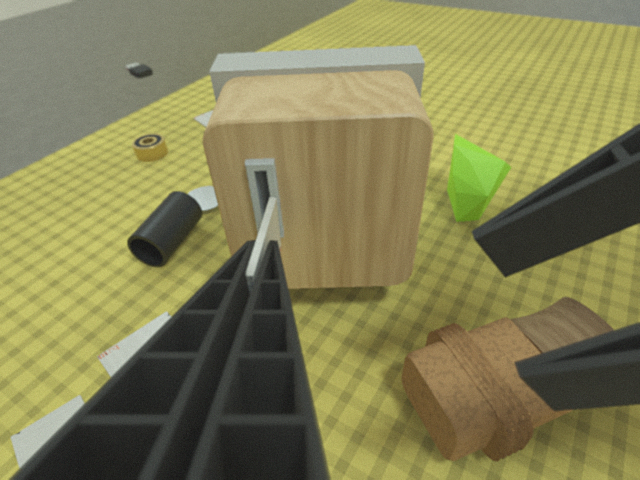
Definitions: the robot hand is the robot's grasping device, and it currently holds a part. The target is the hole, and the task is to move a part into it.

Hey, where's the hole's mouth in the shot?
(265, 203)
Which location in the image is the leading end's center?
(276, 224)
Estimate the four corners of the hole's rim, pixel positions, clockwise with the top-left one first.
(253, 170), (266, 170), (275, 233), (264, 233)
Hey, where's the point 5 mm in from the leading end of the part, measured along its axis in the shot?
(273, 235)
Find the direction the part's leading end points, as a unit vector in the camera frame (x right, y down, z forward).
[0.12, -0.72, 0.68]
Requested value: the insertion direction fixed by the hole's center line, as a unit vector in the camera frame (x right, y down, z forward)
[0.00, -0.67, 0.74]
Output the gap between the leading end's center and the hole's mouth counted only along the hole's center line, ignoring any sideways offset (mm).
3 mm
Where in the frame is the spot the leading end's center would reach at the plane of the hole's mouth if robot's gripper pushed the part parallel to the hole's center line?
(276, 218)
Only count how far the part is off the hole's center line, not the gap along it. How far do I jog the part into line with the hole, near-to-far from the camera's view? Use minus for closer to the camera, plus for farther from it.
-6 mm
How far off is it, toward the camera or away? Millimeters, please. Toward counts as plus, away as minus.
-6 mm
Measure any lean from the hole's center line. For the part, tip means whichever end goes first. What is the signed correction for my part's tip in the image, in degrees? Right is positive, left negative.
-6.3°
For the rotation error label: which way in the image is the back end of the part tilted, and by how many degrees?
Left, 6.3°
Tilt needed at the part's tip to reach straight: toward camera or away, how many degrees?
Away, 5.2°
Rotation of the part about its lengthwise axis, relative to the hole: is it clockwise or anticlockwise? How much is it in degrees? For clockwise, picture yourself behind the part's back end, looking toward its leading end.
Clockwise, 2.4°
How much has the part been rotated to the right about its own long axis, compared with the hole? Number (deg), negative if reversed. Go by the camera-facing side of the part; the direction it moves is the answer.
+2.4
